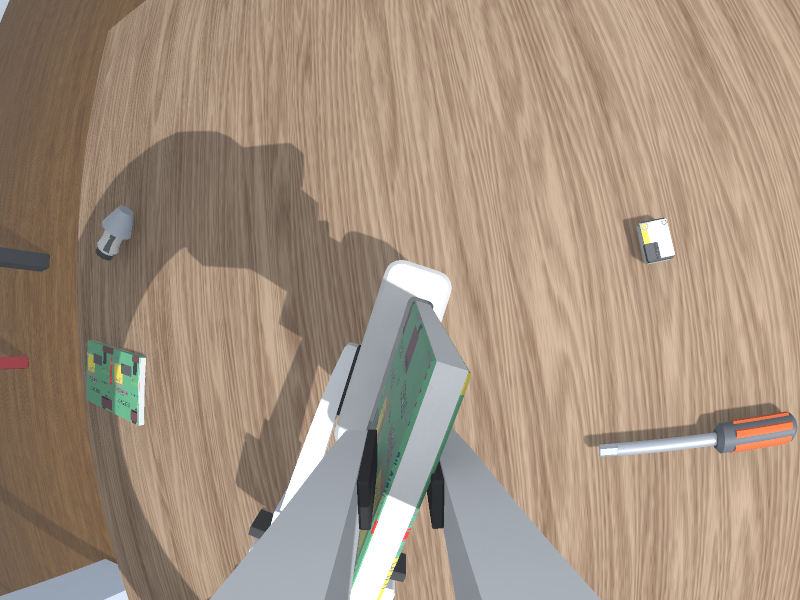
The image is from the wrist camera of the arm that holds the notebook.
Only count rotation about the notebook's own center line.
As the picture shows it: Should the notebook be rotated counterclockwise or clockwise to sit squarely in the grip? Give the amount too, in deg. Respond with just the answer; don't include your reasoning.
counterclockwise, 19°
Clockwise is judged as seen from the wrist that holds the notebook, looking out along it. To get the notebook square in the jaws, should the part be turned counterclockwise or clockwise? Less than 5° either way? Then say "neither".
counterclockwise
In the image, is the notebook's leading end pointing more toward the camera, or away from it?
away
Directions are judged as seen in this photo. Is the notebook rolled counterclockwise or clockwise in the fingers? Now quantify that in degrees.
clockwise, 19°
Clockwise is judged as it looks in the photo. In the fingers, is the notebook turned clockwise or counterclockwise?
clockwise
